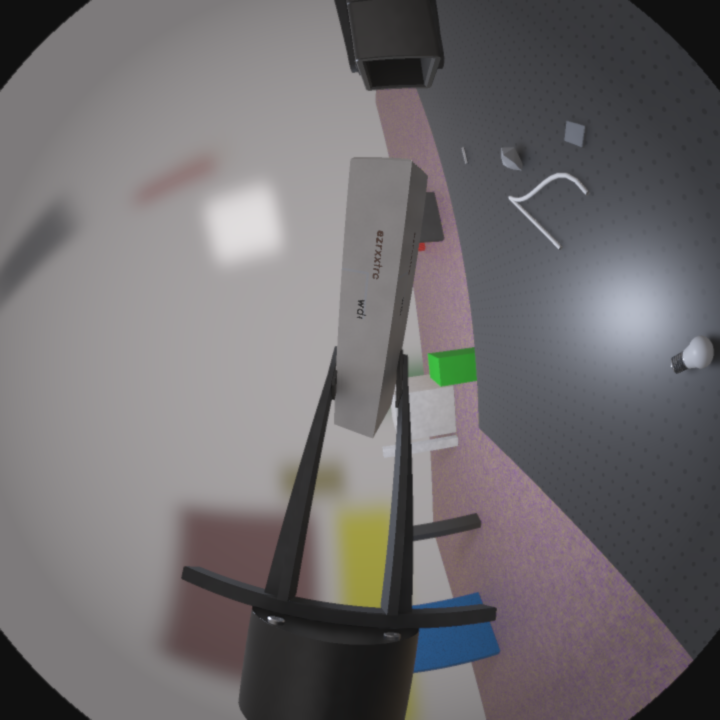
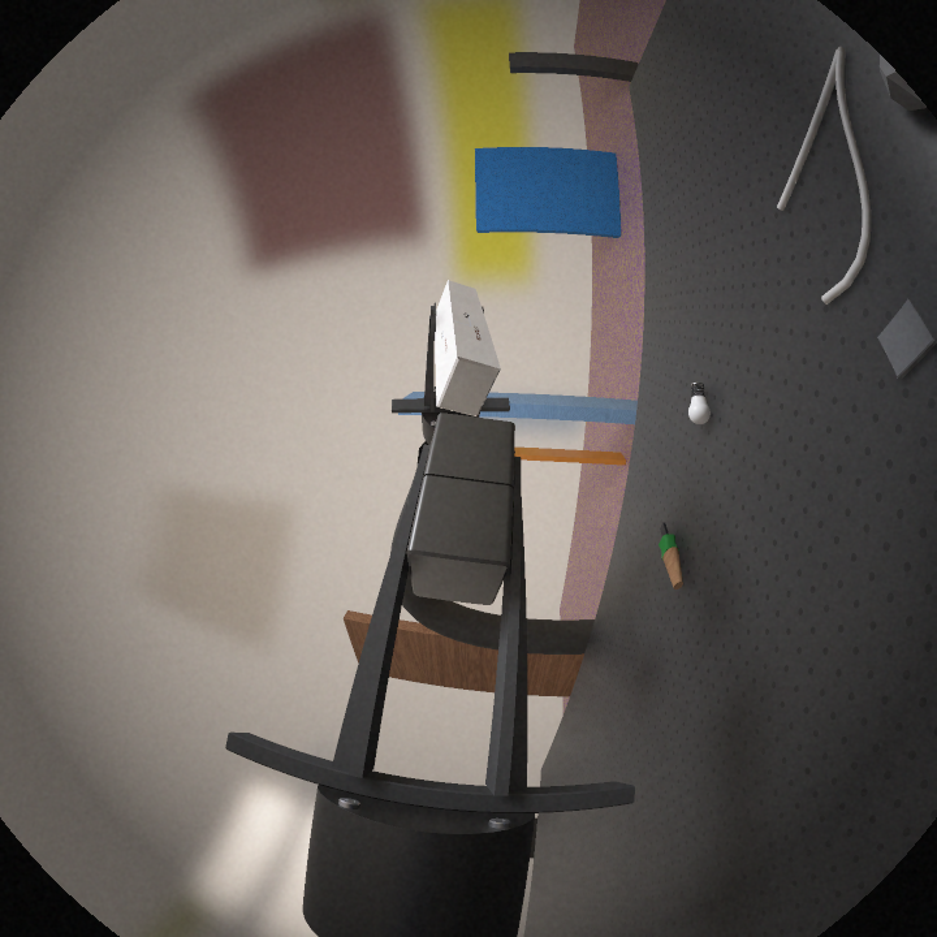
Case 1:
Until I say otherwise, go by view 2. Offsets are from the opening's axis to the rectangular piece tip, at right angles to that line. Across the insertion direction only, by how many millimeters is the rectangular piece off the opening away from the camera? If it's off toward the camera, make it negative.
+1.3 mm

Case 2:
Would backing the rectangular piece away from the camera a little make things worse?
Yes

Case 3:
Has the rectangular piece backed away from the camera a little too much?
Yes

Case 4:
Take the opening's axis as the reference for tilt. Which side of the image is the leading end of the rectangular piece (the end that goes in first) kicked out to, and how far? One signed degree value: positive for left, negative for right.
-10.1°

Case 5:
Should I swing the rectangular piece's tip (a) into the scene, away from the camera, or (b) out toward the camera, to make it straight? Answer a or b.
a

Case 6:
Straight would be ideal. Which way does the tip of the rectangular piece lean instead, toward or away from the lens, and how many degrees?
Toward the lens, 4.8°

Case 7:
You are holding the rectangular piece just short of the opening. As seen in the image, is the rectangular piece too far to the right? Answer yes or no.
No

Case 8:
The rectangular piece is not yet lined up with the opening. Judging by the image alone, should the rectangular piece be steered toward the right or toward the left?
Toward the right
